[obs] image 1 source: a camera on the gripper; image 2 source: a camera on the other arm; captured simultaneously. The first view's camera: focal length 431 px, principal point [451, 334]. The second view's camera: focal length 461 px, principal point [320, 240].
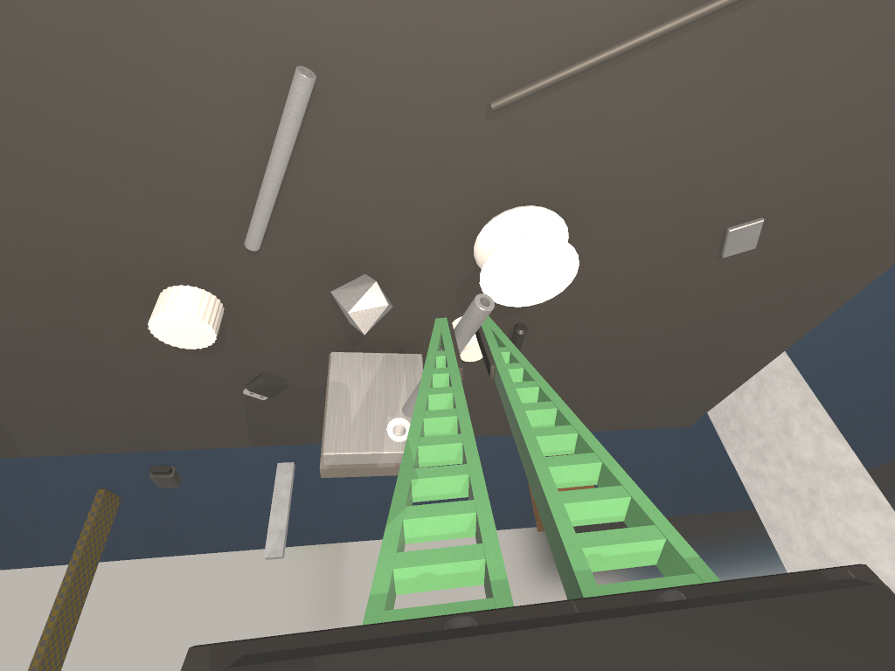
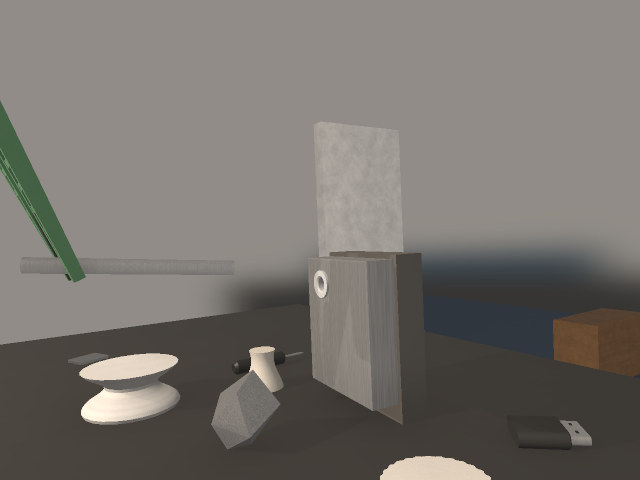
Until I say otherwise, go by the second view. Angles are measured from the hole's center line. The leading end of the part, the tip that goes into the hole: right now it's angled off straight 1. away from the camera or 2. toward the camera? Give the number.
2
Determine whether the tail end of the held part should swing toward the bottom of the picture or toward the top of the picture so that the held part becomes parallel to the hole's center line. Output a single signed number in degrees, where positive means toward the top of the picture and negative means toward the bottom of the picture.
-5
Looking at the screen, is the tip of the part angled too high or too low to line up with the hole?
Too low
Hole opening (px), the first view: [399, 429]
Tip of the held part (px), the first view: [409, 410]
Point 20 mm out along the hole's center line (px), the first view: [402, 415]
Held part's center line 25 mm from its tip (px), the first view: [422, 390]
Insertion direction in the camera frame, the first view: [-0.19, 0.60, 0.78]
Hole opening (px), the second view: [320, 284]
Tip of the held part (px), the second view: [233, 267]
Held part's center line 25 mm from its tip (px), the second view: [186, 267]
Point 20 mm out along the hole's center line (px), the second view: [290, 287]
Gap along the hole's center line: 53.9 mm
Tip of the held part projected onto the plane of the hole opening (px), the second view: [319, 261]
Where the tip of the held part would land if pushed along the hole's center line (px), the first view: [400, 449]
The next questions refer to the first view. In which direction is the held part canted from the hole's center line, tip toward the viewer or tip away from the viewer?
Away
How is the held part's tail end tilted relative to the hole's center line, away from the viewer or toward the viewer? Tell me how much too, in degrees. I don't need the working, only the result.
2° toward
